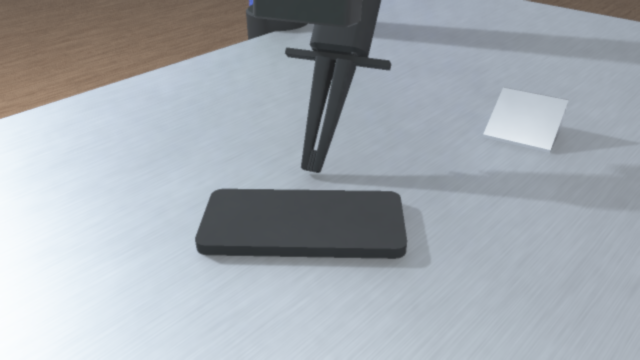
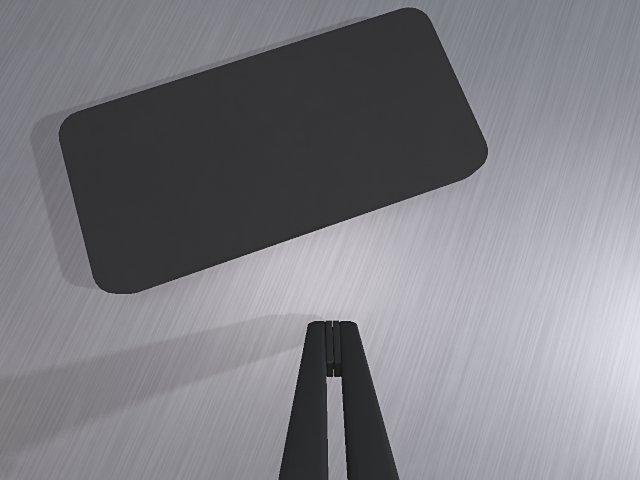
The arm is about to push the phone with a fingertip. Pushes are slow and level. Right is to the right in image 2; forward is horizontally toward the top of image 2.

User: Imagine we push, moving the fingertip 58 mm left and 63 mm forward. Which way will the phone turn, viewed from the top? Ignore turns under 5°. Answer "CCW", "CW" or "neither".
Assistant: CW
